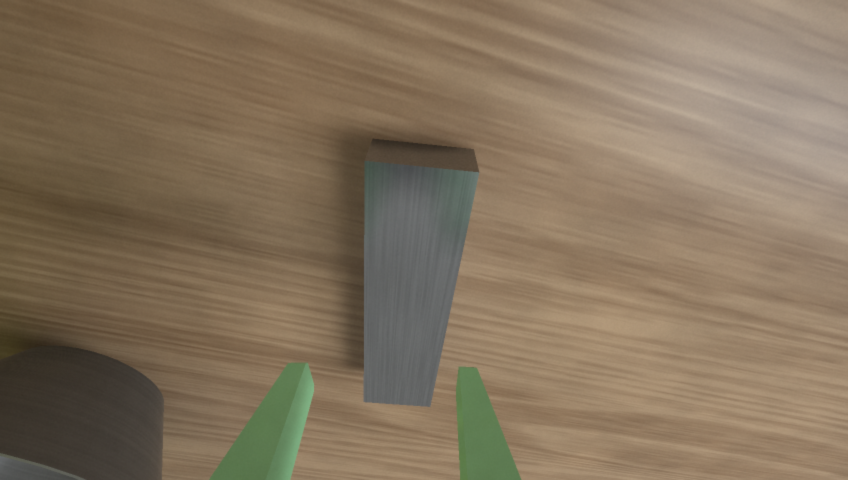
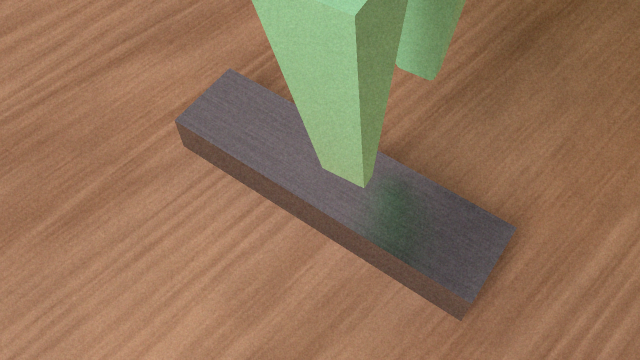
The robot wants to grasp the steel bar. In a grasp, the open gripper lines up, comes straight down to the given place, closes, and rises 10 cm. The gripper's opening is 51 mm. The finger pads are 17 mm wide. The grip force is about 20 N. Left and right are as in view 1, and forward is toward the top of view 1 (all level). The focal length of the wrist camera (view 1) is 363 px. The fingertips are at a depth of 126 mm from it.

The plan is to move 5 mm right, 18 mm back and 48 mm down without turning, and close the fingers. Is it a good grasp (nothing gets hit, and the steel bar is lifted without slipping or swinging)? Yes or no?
Yes

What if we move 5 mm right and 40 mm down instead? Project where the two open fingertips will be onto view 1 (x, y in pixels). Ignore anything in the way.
(347, 292) and (463, 295)

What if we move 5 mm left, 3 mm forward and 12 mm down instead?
(304, 341) and (442, 344)

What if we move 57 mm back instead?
(335, 450) and (450, 453)

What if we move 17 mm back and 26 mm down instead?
(334, 344) and (451, 347)

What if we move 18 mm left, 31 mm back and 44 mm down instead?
(310, 331) and (413, 333)

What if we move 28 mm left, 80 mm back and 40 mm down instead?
(306, 393) and (395, 395)

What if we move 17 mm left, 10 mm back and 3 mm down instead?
(272, 381) and (409, 385)
